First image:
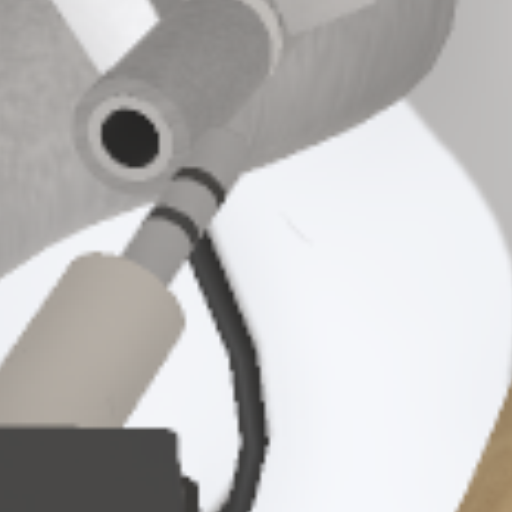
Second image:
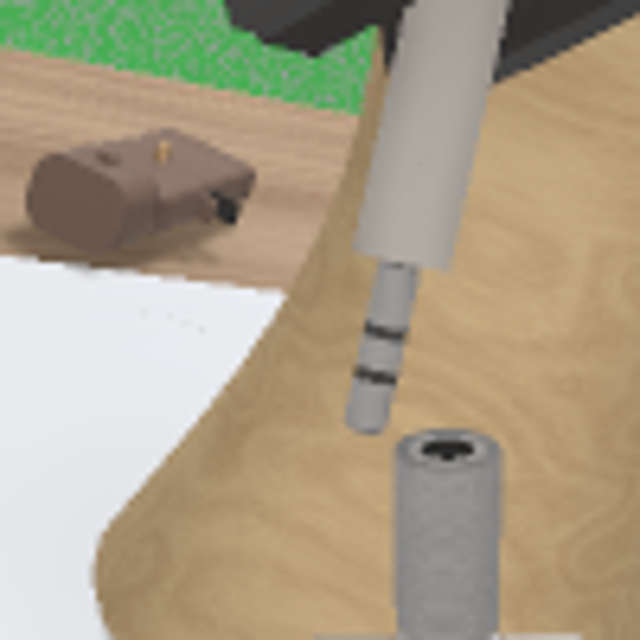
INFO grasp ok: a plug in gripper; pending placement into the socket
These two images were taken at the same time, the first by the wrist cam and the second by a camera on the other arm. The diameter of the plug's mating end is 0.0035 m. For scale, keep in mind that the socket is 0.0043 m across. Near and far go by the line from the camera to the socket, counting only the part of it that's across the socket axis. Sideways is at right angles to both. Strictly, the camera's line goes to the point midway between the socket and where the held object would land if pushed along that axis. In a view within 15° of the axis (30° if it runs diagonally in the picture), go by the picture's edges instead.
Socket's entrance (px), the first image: (130, 138)
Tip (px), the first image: (229, 143)
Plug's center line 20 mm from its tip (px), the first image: (76, 373)
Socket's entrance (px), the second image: (447, 449)
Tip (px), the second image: (363, 431)
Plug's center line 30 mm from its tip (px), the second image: (444, 62)
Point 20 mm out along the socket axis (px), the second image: (446, 202)
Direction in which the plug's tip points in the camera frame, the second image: [-0.22, 0.97, 0.06]
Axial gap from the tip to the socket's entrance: 1 mm
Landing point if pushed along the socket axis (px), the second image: (363, 437)
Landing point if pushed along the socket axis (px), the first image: (232, 139)
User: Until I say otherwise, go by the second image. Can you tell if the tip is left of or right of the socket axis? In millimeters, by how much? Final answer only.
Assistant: Left, 7 mm
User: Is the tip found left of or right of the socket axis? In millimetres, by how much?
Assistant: Left, 7 mm
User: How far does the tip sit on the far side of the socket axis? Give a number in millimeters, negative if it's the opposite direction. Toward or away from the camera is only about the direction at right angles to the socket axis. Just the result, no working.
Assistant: 3
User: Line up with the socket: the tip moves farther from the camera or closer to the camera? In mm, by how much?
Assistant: Closer, 3 mm
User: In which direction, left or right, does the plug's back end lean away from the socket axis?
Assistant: Right
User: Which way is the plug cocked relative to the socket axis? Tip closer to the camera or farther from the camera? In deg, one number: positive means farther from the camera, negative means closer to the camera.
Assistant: -12.6
